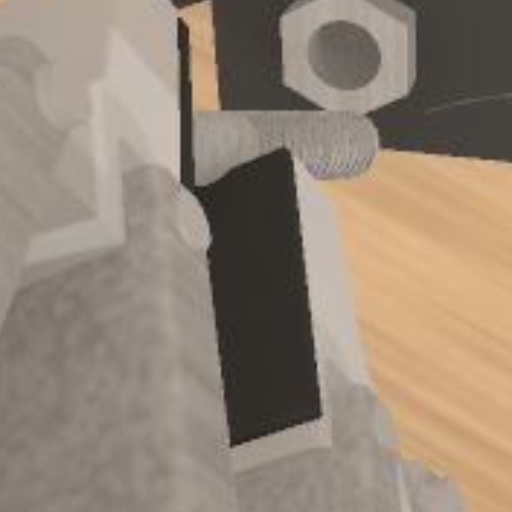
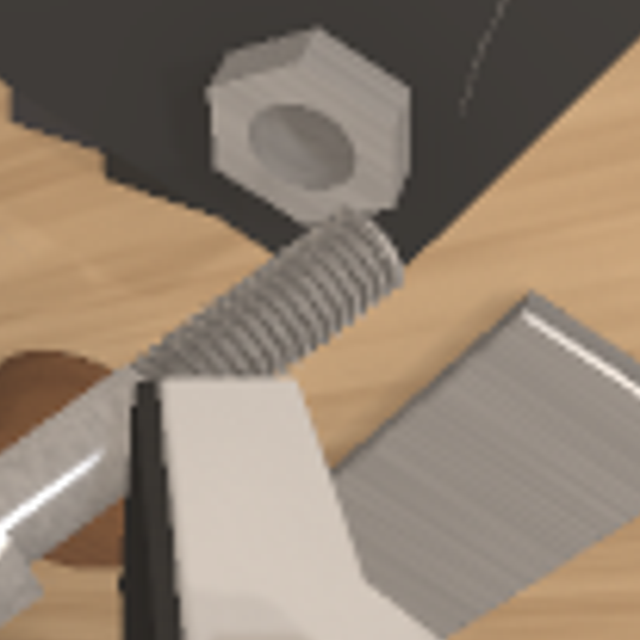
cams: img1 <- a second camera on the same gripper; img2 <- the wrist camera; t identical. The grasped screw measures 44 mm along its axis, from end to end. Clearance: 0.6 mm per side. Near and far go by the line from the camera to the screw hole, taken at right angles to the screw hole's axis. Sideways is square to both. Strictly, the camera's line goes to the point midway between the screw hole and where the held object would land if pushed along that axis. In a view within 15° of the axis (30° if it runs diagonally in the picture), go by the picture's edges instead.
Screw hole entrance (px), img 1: (343, 55)
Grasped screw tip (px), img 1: (353, 144)
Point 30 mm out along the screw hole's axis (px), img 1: (266, 174)
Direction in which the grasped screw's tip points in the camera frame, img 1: [0.72, 0.03, 0.70]
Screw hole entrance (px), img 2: (301, 147)
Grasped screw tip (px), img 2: (371, 246)
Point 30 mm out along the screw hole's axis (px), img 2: (158, 425)
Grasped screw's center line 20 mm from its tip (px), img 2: (167, 398)
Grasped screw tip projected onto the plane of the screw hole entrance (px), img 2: (400, 182)
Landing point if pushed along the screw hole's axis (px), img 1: (369, 116)
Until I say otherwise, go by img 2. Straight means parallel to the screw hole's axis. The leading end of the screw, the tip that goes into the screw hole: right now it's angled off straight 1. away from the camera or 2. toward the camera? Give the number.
2
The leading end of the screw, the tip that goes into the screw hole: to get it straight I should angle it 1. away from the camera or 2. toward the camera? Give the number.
1
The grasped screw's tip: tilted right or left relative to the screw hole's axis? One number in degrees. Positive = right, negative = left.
26
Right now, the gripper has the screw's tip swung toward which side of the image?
Right
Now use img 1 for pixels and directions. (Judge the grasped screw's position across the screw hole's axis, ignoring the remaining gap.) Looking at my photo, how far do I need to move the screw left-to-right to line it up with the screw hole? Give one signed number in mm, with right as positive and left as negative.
-6.4 mm
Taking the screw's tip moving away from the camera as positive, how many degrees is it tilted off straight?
9°
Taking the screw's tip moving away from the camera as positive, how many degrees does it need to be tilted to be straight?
-9°
